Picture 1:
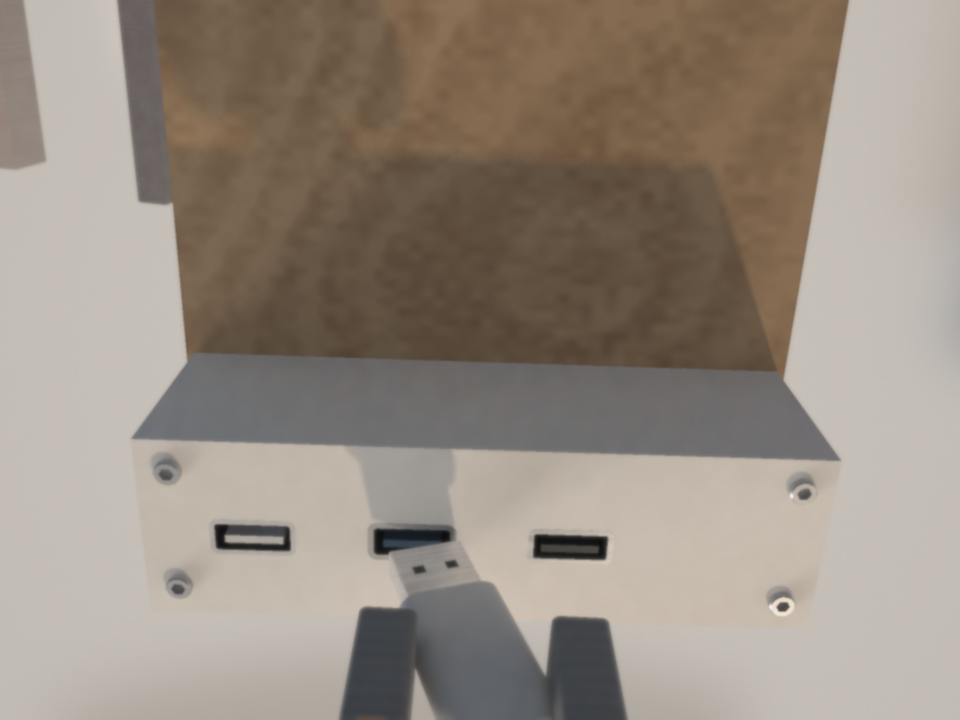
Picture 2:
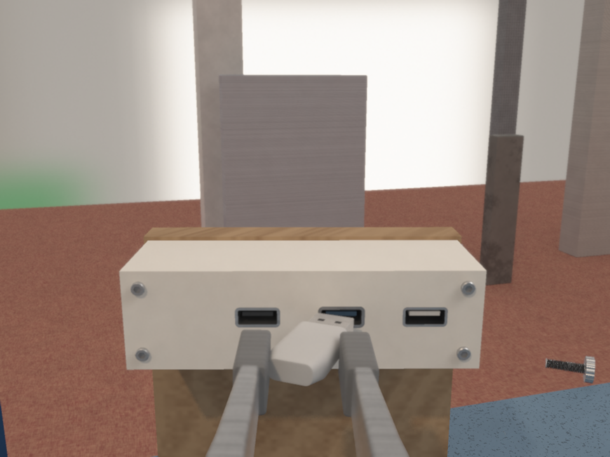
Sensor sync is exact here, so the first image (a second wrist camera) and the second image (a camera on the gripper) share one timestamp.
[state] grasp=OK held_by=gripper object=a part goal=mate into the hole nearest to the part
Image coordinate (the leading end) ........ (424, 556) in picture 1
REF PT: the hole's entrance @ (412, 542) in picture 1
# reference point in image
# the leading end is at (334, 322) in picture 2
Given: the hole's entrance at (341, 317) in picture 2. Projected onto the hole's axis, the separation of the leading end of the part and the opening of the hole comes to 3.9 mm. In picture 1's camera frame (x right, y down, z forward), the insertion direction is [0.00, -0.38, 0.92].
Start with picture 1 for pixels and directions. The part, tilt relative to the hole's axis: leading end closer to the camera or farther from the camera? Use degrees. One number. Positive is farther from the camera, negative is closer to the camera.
-2
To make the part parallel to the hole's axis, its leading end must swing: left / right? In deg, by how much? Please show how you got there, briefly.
Leading end at (424, 556)
30 mm back along its center line: (488, 690)
If it were straight, that would be at (411, 688)
The difference has a component of 77.0 px right
At about 7.45 px/mm, that's 77.0 / 7.45 = 10.3 mm
Its tail end leans asin(10.3 / 30) = 20° that way, so its leading end points left
So: 20° right
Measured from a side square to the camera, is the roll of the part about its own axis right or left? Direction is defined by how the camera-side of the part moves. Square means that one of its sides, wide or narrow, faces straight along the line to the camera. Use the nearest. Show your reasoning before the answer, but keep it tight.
Across its leading end, its midline runs from (388, 562) to (459, 550)
Square to the camera, that would run from (390, 573) to (457, 539)
So it's rolled about 22° right
So: right
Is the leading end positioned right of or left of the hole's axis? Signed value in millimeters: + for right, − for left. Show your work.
Leading end at (424, 556), hole at (412, 542)
Gap along the axis ≈ 3.9 mm
Pushed straight in, it lands at (425, 542)
Its miss has a component of 13.7 px right
Scale that way ≈ 6.03 px/mm
Offset = 13.7 / 6.03 = 2.3 mm
So: +2.3
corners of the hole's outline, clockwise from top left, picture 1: (373, 527), (450, 530), (450, 556), (373, 554)
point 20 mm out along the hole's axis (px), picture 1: (402, 620)
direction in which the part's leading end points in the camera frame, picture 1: [-0.34, -0.42, 0.84]
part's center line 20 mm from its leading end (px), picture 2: (314, 345)
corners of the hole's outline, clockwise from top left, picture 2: (321, 309), (361, 309), (361, 324), (321, 325)
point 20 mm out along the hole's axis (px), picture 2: (346, 345)
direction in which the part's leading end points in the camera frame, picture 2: [0.33, -0.17, 0.93]
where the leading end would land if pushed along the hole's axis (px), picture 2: (334, 317)
